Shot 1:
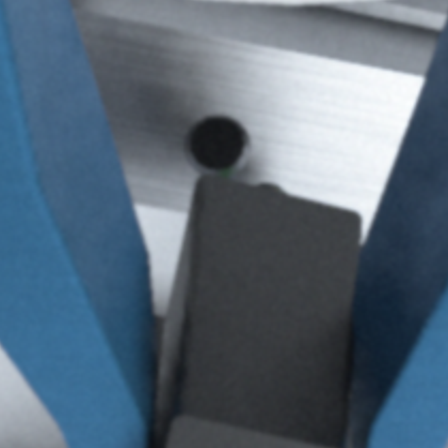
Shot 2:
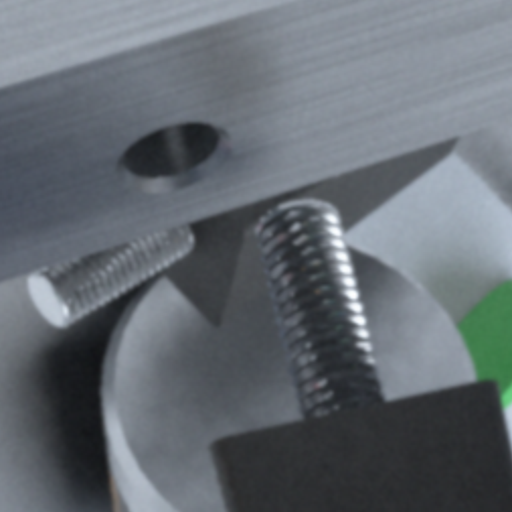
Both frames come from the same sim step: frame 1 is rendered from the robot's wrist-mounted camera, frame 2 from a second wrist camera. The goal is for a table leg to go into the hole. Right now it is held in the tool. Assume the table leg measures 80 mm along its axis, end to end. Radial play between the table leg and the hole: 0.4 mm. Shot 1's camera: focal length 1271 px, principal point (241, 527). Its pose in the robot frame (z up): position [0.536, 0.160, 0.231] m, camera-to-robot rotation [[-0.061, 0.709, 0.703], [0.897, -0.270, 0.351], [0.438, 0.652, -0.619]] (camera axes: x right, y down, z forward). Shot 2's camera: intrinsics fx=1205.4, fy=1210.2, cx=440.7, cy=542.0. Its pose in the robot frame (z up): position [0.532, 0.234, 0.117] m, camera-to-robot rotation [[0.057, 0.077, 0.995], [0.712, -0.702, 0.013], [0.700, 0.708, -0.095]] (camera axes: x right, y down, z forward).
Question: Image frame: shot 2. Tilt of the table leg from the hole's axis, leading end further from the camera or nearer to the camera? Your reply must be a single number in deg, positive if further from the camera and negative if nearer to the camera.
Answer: 3
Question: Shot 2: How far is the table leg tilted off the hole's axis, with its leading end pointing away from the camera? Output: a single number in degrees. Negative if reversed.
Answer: 3
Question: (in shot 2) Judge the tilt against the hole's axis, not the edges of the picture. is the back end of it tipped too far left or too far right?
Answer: left
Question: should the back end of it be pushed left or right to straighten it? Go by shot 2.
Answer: right
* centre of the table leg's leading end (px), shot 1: (267, 204)
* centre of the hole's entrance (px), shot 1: (217, 147)
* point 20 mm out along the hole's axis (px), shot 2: (250, 362)
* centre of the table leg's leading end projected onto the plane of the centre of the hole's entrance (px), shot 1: (264, 184)
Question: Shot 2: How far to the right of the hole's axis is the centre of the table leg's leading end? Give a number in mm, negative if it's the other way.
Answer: 8.2
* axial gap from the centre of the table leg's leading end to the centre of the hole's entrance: 6.9 mm
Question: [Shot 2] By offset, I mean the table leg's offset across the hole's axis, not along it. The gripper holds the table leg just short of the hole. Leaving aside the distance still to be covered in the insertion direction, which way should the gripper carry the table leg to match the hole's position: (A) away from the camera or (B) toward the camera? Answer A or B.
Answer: B
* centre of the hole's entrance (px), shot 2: (174, 158)
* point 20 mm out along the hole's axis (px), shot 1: (222, 207)
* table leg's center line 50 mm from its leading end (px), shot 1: (253, 365)
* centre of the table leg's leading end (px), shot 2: (296, 222)
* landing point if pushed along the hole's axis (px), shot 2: (271, 157)
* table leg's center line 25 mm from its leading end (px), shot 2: (360, 475)
